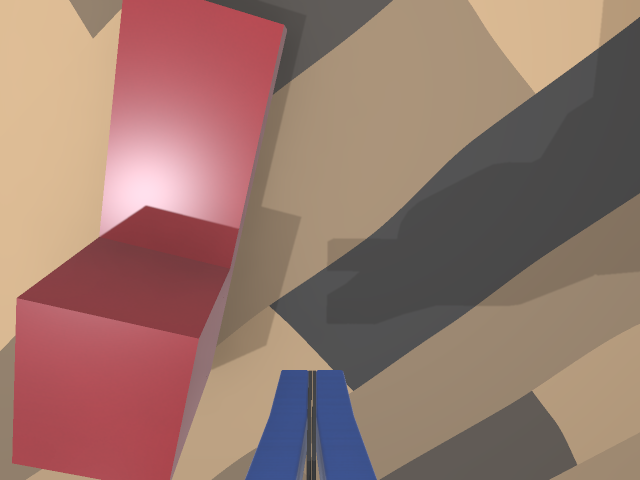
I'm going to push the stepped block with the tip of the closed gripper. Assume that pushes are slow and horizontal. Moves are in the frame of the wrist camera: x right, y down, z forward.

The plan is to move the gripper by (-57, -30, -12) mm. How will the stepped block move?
It slides along with almost no turn.

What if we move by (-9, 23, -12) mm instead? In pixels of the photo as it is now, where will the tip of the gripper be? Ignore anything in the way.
(284, 470)

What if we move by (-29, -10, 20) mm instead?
(240, 342)

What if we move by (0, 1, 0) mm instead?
(312, 388)
